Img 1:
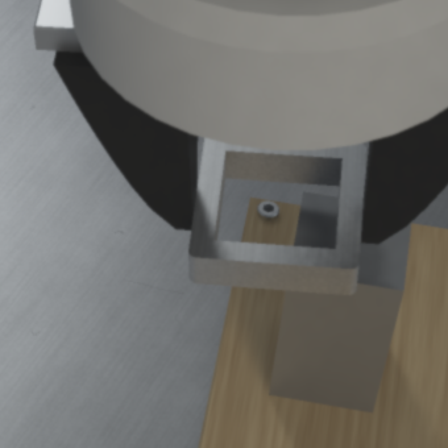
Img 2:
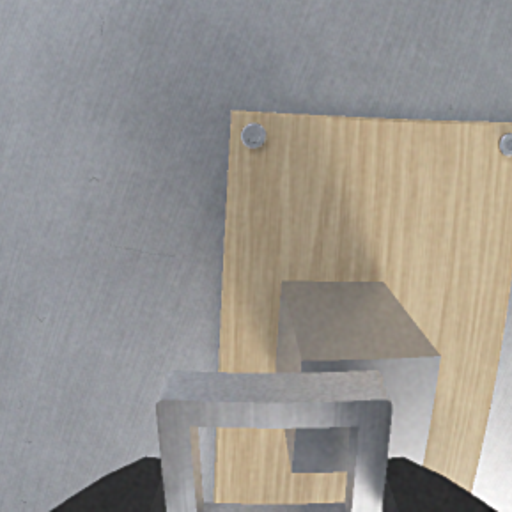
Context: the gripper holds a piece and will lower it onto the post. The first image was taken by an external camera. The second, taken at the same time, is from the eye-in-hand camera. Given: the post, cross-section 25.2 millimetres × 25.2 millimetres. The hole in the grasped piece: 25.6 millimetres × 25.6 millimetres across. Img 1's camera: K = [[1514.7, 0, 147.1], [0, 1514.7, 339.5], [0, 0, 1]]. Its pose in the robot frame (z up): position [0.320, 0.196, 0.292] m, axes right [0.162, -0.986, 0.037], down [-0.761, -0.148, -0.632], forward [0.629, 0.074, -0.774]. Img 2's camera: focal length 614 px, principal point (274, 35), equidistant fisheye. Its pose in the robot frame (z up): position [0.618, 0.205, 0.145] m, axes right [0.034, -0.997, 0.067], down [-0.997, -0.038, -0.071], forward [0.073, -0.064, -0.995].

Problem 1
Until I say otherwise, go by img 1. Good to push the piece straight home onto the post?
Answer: No. Tilt the piece's rear end 4° right and 4° away from the camera, pivoting on its leading end. Twist it 4° clockwise, as seen from its rear end. Move the piece 16.6 mm right and 4.5 mm away from the camera. Then slide it straight on.
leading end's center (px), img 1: (277, 226)
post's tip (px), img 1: (352, 239)
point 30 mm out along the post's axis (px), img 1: (372, 141)
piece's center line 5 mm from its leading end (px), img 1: (278, 211)
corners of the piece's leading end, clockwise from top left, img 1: (205, 160), (363, 171), (355, 296), (188, 283)
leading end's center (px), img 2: (274, 454)
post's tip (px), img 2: (365, 418)
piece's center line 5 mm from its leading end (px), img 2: (274, 471)
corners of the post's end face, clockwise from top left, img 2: (301, 360), (441, 356), (422, 466), (291, 473)
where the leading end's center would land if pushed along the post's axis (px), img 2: (272, 439)
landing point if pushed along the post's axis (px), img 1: (275, 241)
